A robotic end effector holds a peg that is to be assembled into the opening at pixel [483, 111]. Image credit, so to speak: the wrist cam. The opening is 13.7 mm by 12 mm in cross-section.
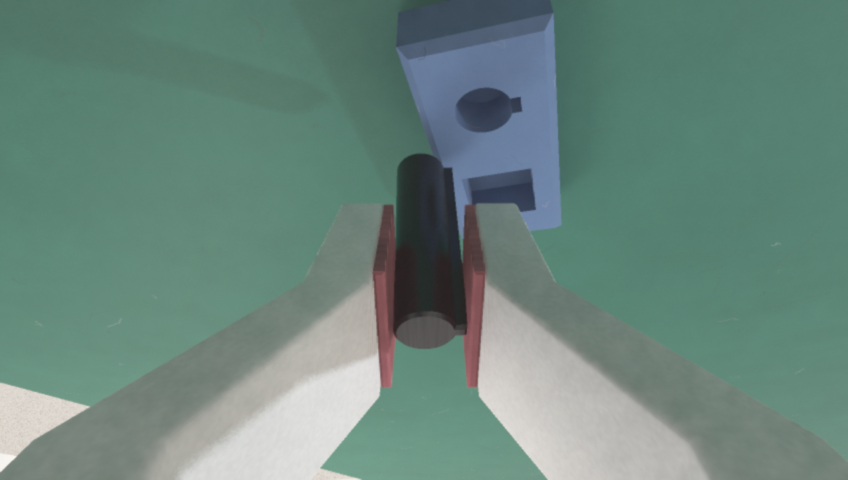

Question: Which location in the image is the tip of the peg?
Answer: (420, 171)
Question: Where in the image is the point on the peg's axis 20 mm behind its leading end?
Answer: (422, 233)
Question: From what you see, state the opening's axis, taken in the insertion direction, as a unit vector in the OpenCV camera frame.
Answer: [0.00, -0.84, 0.55]
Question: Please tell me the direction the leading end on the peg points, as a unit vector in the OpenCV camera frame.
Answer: [-0.03, -0.72, 0.70]
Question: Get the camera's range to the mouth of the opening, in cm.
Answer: 10.5 cm
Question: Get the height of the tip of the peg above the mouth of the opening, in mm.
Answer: 3 mm
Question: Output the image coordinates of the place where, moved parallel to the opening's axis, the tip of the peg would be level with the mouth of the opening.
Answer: (420, 162)
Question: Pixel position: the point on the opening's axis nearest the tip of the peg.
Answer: (484, 120)
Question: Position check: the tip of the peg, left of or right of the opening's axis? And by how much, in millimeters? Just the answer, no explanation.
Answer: Left, 14 mm
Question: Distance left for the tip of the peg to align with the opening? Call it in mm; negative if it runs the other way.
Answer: -14
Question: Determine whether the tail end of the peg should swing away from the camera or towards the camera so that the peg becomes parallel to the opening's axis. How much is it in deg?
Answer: Away, 11 degrees
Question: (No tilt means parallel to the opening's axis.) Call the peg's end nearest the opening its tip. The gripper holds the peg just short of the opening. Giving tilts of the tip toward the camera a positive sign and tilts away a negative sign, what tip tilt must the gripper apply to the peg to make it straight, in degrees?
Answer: +11°
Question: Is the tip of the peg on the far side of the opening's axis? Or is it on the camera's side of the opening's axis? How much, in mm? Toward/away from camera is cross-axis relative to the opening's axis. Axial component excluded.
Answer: Far side, 14 mm
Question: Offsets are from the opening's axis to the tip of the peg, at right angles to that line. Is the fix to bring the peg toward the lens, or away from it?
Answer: Toward the lens, 14 mm.
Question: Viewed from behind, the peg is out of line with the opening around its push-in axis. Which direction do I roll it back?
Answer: Counterclockwise
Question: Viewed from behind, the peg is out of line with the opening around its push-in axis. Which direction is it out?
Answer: Clockwise
